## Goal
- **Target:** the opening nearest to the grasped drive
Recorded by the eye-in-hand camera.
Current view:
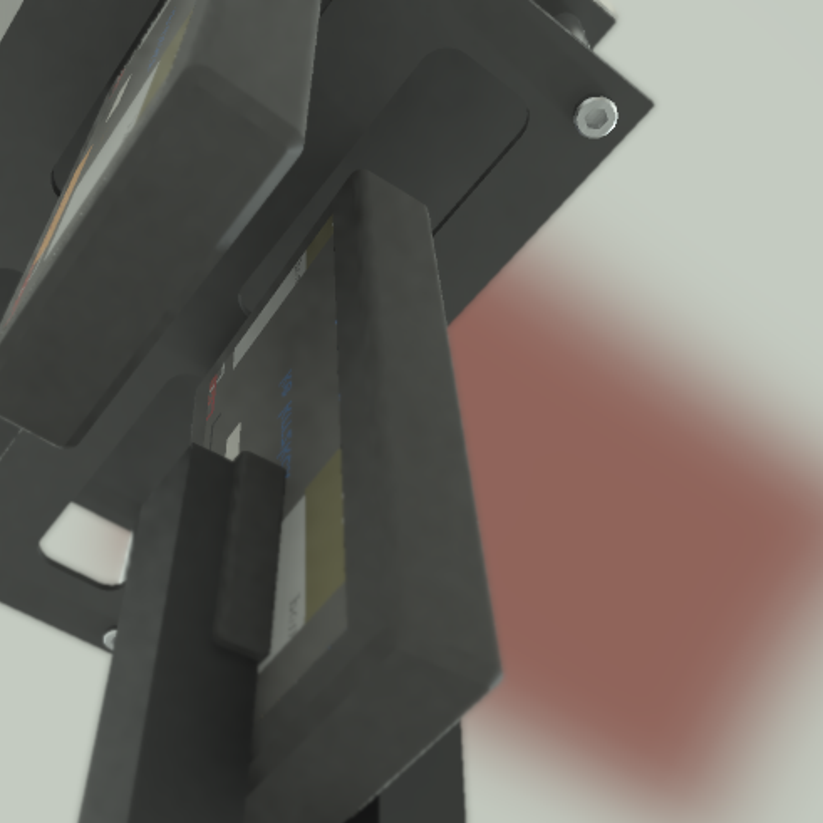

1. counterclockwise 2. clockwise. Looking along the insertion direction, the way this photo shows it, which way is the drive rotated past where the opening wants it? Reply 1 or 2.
1
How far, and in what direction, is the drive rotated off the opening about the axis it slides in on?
3 degrees counterclockwise
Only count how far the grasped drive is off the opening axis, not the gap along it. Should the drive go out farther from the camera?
No
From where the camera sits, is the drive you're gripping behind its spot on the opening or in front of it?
Behind
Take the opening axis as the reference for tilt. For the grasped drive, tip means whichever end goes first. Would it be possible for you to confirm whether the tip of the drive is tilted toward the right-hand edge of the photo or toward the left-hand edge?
It is tilted toward the left-hand edge.
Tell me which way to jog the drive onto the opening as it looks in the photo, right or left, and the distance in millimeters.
Right, 9 millimeters
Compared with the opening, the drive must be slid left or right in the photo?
Right
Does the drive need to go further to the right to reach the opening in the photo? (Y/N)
Y
